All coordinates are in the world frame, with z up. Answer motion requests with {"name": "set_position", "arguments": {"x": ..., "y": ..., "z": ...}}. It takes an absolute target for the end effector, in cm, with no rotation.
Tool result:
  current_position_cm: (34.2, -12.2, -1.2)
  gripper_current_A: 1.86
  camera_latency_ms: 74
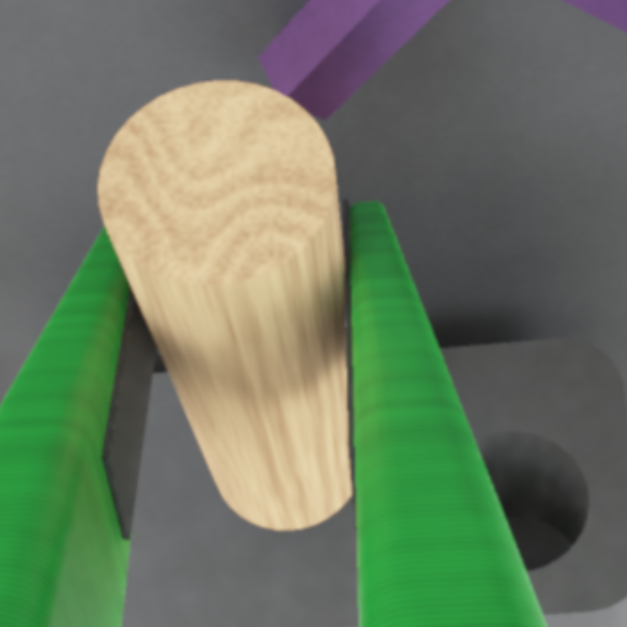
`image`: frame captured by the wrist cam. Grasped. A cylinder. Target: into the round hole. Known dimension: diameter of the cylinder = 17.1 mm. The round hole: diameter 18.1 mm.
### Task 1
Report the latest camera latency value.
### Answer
74 ms
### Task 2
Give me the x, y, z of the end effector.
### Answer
(34.2, -12.2, -1.2)
